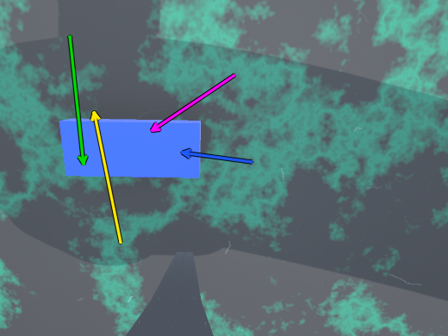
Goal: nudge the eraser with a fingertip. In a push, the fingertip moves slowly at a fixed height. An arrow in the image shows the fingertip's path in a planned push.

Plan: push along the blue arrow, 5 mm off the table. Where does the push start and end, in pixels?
From (251, 161) to (182, 152)

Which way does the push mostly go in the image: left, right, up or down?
left

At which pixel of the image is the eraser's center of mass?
(134, 147)

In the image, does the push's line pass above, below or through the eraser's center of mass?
Through it

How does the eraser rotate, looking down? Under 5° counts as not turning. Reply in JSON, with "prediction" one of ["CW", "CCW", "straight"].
{"prediction": "straight"}
